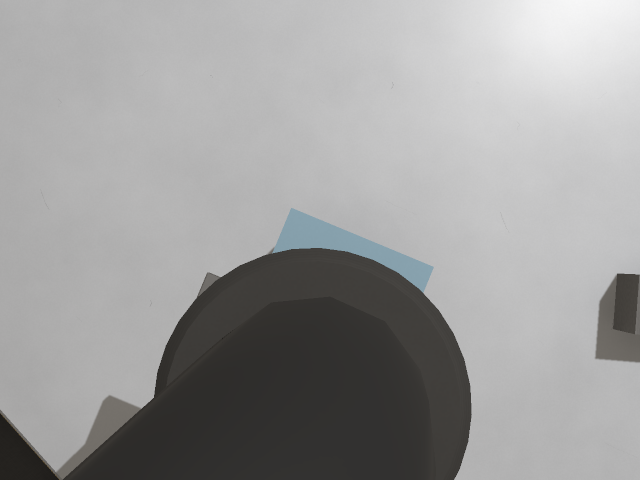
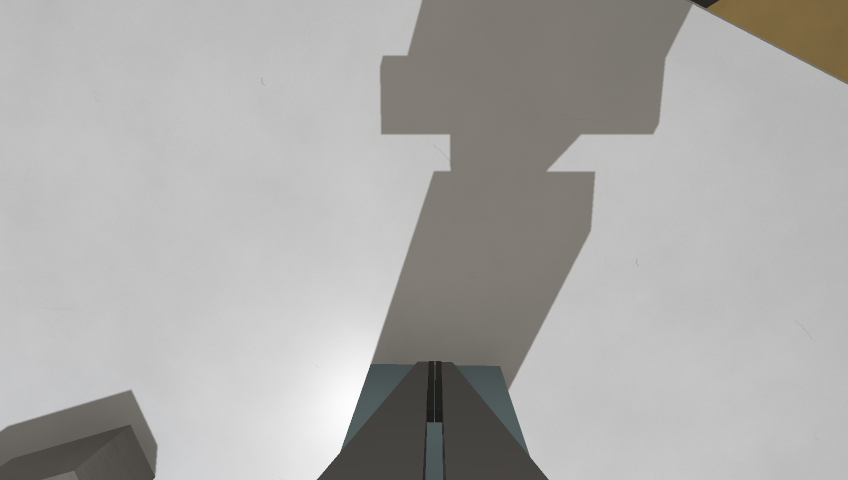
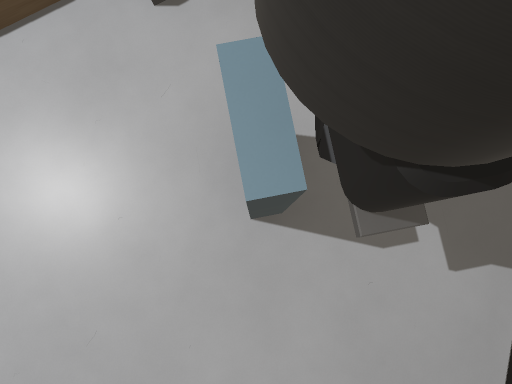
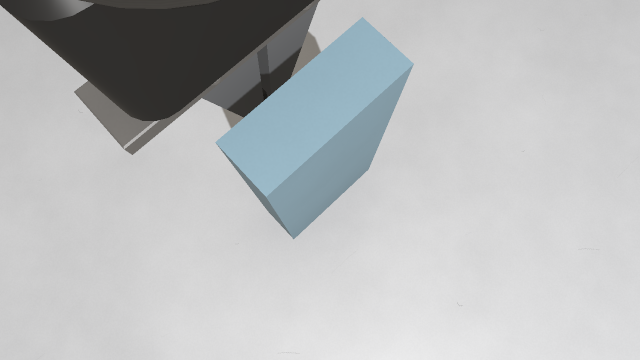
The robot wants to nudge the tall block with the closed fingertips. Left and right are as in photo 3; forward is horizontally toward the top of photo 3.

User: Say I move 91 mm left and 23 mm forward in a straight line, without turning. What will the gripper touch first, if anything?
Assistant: The tall block
